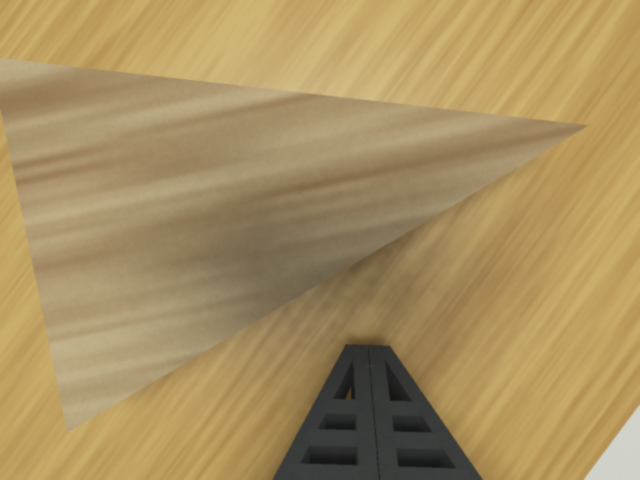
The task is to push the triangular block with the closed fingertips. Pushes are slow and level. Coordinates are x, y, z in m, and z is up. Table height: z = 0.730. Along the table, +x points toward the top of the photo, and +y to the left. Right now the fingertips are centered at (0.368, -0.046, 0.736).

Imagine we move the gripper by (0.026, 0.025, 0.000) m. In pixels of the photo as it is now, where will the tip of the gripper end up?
(254, 239)

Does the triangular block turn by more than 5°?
No
